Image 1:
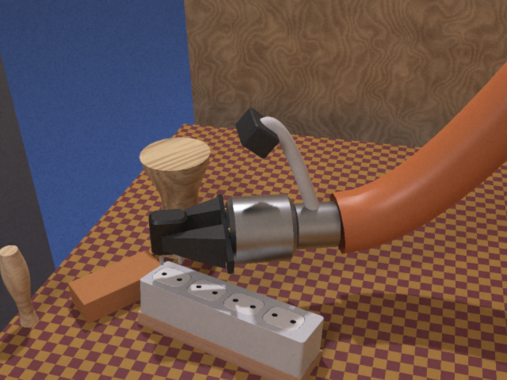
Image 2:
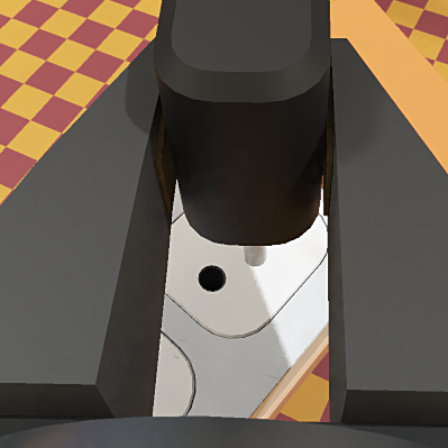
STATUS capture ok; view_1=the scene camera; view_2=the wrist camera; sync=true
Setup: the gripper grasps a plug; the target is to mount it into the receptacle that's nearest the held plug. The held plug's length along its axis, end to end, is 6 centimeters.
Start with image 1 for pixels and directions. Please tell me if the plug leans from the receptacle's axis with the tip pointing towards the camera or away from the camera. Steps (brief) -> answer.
Tip at [171, 263]
50 mm back along its center line: [168, 223]
If it were straight, that would be at [171, 218]
The difference has a component of 3.7 px towards the camera
At about 0.46 px/mm, that's 3.7 / 0.46 = 8.0 mm
Its rear end leans asin(8.0 / 50) = 9° that way, so its tip points away from the camera
=> away
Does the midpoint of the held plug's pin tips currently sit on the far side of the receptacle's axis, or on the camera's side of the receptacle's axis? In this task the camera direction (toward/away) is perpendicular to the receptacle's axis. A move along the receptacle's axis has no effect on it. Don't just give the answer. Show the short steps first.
Image 1: tip at [171, 263], receptacle at [171, 276]
Image 2: tip at [257, 213], receptacle at [242, 247]
Let g be the gap along the axis, d the offset away from image 1's camera, and s the offset to the right in image 1
s ≈ -0.7 mm
In image 1 it looks 13.1 mm out along the axis: 0.85 g + 0.52 d = 13.1
In image 2 it looks 1.2 mm across the axis (right is positive): 0.99 d + 0.16 s = 1.2
Solving: g = 14.6 mm, d = 1.3 mm
=> far side
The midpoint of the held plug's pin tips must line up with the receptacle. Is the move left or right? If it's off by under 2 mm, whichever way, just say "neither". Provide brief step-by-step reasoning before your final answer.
Tip at [171, 263], receptacle at [171, 276]
Gap along the axis ≈ 14.5 mm
Pushed straight in, it lands at [171, 276]
Its miss has a component of 0.7 px left
Scale that way ≈ 0.99 px/mm
Offset = 0.7 / 0.99 = 0.7 mm
=> neither
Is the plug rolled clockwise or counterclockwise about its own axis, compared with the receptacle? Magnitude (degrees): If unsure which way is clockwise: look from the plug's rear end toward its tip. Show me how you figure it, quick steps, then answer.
Across its tip, its midline runs from [159, 264] to [182, 262]
Matched to the receptacle, that would run from [161, 259] to [180, 267]
So it's rolled about 38° counterclockwise
=> counterclockwise, 38°
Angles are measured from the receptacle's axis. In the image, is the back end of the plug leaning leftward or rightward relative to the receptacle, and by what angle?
Leftward, 3°
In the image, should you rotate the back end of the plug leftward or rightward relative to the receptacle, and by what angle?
Rightward, 3°
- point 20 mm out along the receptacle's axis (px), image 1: [171, 259]
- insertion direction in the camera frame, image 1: [-0.05, 0.92, 0.39]
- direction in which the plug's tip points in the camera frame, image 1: [-0.02, 0.84, 0.54]
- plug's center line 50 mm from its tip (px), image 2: [247, 36]
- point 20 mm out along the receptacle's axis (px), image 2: [254, 203]
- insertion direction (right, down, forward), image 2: [-0.16, 0.57, 0.81]
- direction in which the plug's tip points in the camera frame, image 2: [0.00, 0.63, 0.78]
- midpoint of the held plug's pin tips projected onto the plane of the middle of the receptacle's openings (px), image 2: [248, 244]
